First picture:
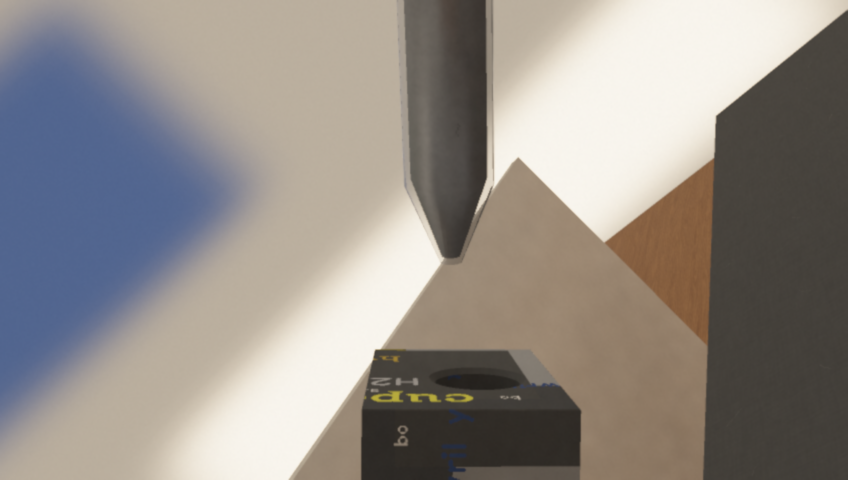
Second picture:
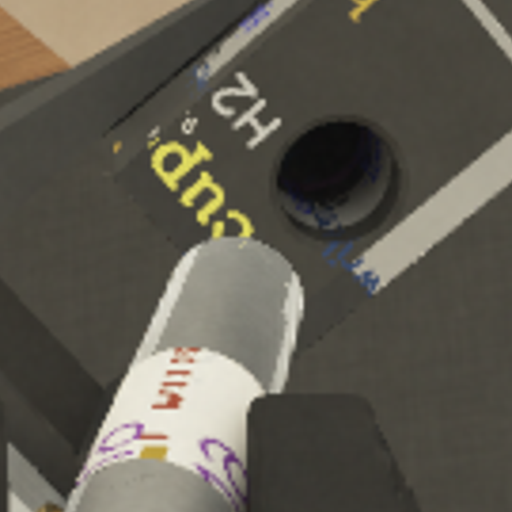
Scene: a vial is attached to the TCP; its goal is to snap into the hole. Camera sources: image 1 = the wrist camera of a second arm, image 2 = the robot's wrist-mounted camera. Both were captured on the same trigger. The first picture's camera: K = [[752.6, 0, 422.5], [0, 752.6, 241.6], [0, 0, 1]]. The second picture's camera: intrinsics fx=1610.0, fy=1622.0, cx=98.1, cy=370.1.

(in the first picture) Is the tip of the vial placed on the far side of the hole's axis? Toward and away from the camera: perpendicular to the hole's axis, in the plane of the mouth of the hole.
No
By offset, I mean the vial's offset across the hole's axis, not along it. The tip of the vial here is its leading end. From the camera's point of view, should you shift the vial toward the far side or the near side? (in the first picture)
The far side
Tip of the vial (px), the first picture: (450, 261)
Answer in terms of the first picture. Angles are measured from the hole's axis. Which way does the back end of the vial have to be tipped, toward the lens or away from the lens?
Away from the lens
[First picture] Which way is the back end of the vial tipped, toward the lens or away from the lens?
Toward the lens
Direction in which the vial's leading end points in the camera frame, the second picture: [0.21, -0.42, 0.89]
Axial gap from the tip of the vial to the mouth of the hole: 17 mm
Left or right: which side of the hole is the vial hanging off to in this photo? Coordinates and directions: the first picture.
left
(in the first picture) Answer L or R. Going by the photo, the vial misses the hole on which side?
L
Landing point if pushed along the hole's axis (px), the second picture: (238, 213)
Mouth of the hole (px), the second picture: (339, 184)
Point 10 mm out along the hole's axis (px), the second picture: (353, 207)
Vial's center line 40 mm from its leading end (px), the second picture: (174, 474)
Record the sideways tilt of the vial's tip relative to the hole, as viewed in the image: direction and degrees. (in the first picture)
Right, 1.5°
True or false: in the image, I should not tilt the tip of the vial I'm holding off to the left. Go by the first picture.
False
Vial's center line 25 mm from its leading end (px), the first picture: (446, 56)
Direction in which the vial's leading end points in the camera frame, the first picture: [0.03, 0.96, 0.27]
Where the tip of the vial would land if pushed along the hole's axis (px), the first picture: (449, 394)
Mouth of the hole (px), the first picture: (477, 378)
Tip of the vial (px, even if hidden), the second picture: (250, 257)
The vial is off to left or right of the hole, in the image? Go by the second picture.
Left
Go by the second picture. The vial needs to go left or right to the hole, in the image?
Right
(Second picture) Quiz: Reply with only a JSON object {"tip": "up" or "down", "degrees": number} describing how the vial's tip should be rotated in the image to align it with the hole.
{"tip": "down", "degrees": 6.5}
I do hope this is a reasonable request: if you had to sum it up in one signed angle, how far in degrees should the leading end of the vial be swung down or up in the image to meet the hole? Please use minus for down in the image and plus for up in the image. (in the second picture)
-6.5°
